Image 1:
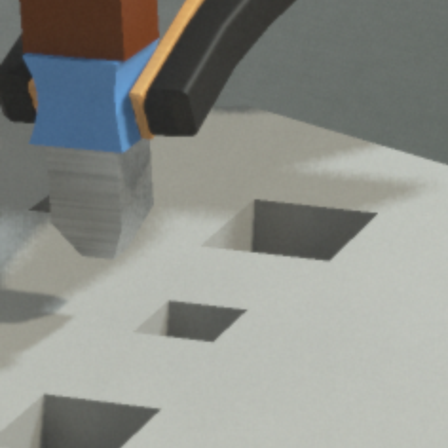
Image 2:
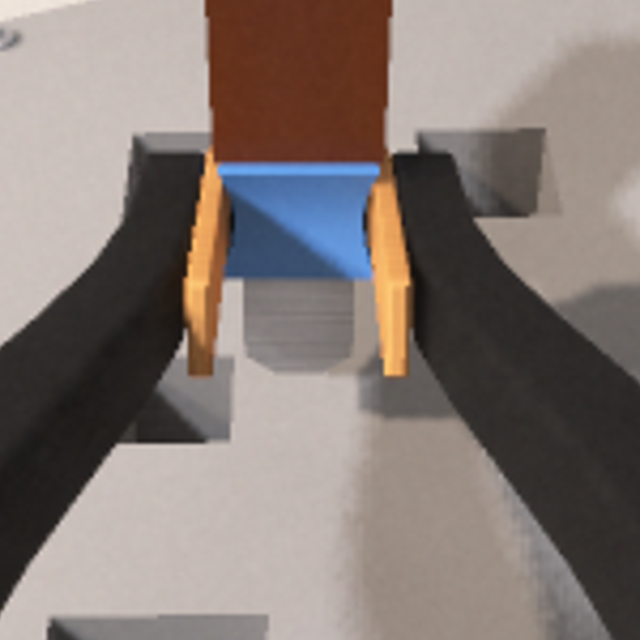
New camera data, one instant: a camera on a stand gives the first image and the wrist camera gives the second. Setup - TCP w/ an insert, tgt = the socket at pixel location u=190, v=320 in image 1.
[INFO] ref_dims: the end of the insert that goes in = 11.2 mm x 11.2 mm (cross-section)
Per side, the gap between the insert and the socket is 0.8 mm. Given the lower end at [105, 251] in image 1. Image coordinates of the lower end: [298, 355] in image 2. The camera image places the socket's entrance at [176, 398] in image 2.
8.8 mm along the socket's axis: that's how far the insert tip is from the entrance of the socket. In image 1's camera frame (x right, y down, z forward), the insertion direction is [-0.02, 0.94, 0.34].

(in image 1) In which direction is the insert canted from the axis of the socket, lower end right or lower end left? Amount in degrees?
1° right
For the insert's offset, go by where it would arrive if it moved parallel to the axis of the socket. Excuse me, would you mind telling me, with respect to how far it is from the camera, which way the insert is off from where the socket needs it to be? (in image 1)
Too far from the camera
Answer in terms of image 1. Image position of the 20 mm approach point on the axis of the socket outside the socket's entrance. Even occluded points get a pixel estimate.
[185, 195]
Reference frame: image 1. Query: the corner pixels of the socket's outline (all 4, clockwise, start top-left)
[132, 332], [168, 300], [247, 309], [213, 342]
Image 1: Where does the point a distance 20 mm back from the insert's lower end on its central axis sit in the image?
[97, 125]
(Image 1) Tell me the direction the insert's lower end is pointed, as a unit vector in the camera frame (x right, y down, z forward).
[-0.01, 0.94, 0.33]
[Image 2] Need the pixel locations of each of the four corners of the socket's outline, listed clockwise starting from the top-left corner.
[125, 357], [234, 356], [230, 442], [114, 443]
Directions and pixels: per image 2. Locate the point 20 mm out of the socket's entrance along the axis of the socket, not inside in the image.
[164, 272]
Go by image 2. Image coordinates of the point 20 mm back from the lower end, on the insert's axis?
[298, 220]
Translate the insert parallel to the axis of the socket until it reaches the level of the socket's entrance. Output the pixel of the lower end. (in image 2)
[299, 408]
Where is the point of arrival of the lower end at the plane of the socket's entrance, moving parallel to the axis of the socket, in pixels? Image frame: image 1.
[108, 306]
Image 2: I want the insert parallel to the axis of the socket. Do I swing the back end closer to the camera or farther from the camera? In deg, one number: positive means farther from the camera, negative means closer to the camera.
0
